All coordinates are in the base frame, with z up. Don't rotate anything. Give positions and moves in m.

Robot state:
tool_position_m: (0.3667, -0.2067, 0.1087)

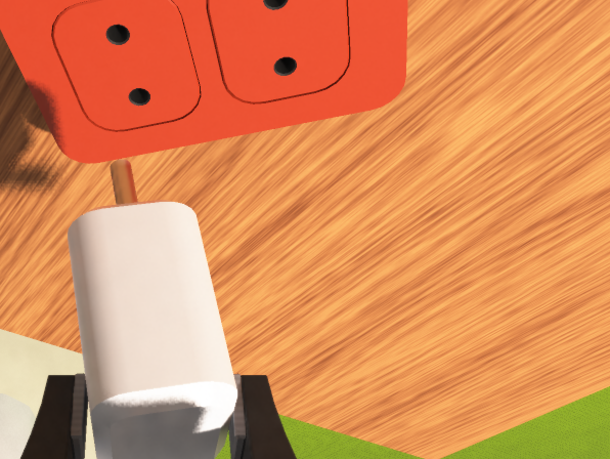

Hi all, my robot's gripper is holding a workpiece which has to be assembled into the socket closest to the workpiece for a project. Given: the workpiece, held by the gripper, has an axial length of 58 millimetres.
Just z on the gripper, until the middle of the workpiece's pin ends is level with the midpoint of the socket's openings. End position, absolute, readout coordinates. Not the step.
(0.3667, -0.2067, 0.0661)
